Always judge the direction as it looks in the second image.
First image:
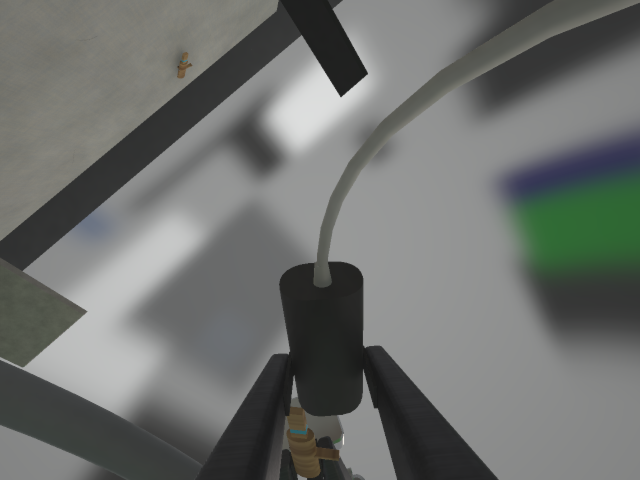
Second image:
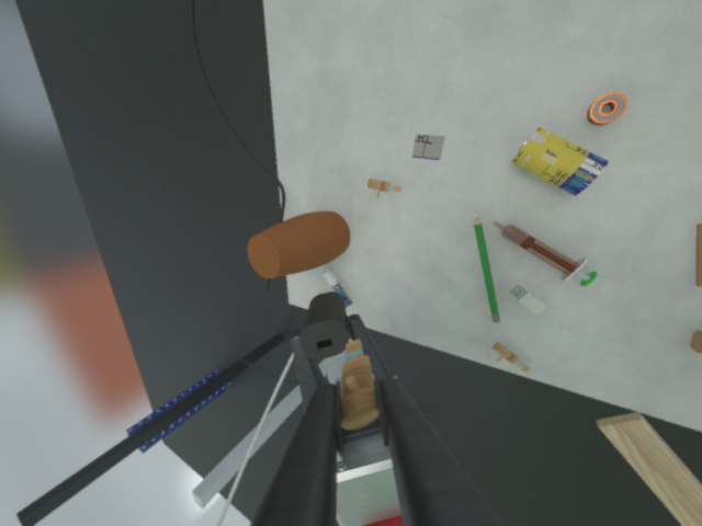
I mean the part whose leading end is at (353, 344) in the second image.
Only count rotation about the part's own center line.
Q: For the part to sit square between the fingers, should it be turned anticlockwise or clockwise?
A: Clockwise
